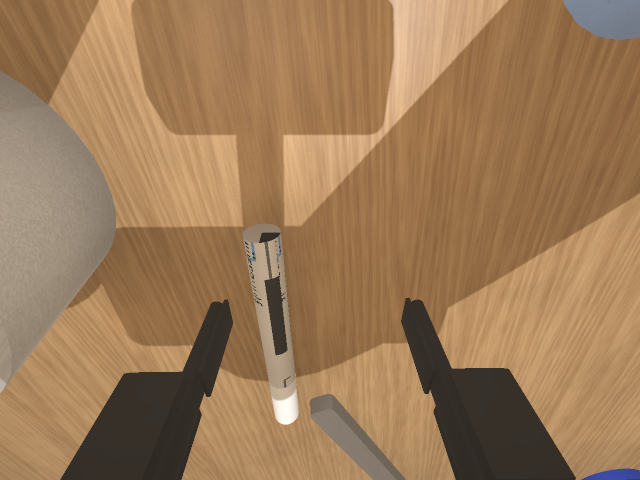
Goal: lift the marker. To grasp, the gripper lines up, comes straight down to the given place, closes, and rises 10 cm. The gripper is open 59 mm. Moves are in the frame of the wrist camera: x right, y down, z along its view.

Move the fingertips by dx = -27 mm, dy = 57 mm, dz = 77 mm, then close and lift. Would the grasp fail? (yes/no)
no

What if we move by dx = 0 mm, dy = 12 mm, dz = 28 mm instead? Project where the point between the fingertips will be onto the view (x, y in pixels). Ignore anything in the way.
[317, 322]

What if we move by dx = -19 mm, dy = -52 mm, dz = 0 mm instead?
[262, 158]

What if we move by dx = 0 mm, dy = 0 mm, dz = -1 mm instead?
[317, 310]

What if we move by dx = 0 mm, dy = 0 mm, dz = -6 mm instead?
[317, 314]

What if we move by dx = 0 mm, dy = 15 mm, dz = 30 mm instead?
[316, 328]

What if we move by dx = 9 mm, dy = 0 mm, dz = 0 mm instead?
[343, 310]

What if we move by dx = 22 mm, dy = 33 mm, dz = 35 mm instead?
[365, 363]
